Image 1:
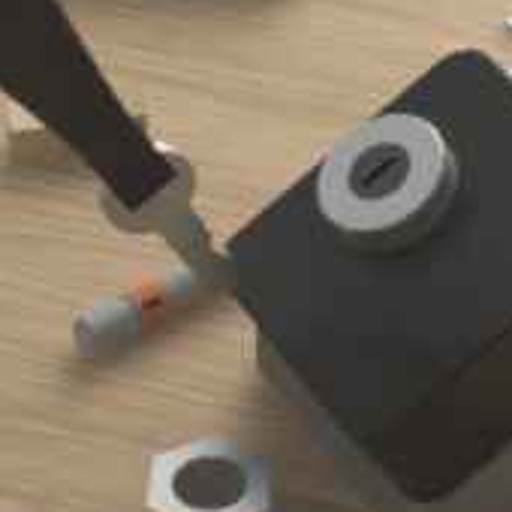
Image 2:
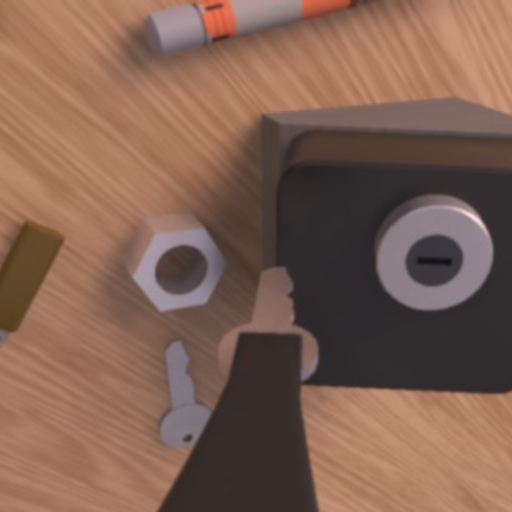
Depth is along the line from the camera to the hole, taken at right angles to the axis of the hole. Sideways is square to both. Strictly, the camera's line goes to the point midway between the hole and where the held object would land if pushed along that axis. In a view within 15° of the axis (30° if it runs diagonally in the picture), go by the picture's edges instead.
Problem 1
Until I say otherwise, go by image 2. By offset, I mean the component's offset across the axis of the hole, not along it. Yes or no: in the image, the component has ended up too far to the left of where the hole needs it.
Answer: Yes
